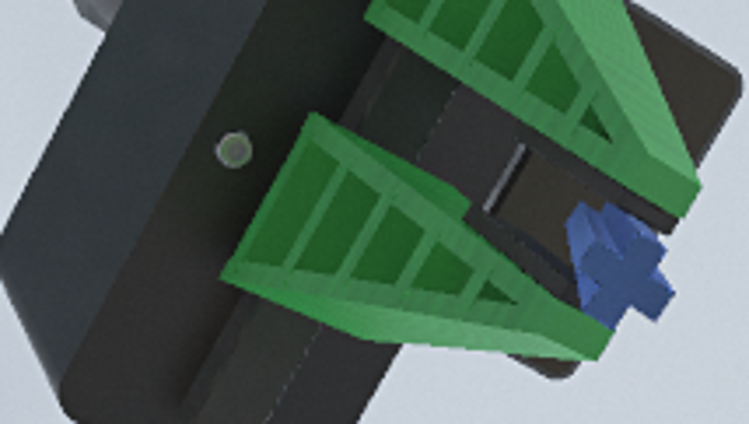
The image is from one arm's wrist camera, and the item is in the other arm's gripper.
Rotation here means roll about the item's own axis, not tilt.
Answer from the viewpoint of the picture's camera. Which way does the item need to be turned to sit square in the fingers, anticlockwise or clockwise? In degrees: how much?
3.1 degrees anticlockwise
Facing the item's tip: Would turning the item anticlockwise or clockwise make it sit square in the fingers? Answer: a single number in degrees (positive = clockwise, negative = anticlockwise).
-3.1
